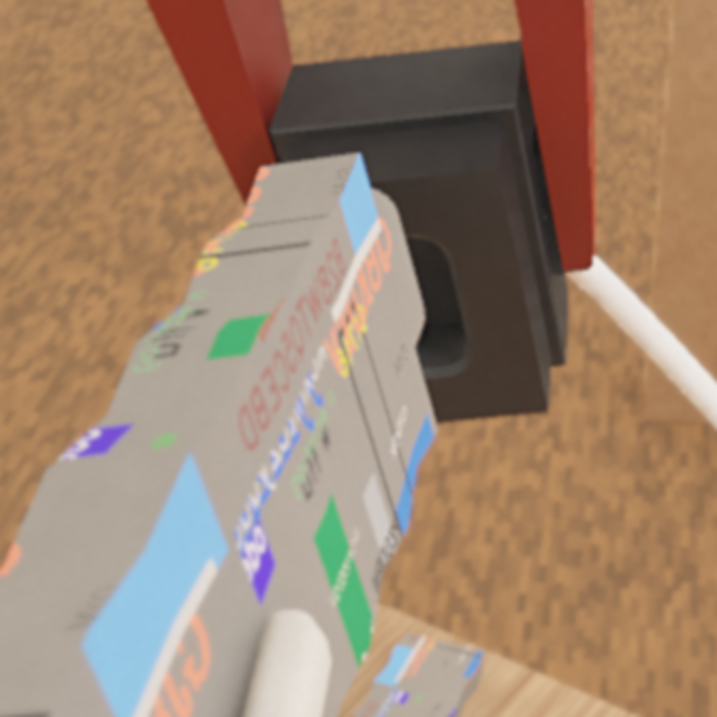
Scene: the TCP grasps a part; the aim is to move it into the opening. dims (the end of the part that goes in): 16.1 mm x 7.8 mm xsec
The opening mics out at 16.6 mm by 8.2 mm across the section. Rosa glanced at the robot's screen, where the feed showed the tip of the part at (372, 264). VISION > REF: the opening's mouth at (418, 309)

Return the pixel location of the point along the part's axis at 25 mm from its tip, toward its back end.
(312, 394)
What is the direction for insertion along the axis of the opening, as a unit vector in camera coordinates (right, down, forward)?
[-0.03, -0.66, 0.75]
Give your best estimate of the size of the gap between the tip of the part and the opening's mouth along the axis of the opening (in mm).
7
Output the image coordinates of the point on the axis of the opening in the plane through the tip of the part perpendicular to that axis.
(411, 352)
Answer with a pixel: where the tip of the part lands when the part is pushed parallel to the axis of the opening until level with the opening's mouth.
(382, 222)
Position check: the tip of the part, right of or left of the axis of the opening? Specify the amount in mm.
5 mm left
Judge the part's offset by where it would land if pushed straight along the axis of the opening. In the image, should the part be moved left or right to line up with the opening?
Right
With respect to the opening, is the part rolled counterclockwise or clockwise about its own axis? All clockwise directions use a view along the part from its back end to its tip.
counterclockwise
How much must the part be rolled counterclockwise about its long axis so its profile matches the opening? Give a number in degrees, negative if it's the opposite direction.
-3
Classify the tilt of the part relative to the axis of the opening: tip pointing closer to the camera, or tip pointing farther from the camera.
farther
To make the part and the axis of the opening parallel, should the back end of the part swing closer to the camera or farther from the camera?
farther
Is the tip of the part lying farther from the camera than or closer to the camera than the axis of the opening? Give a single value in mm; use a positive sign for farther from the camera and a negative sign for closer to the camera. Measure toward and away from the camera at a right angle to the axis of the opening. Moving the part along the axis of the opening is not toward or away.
-10
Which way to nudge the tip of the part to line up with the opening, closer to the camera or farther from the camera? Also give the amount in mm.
10 mm farther
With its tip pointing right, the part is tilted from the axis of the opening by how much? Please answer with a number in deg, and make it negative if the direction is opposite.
6
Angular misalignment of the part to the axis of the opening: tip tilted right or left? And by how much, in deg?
6 deg right
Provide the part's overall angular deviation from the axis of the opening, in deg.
9
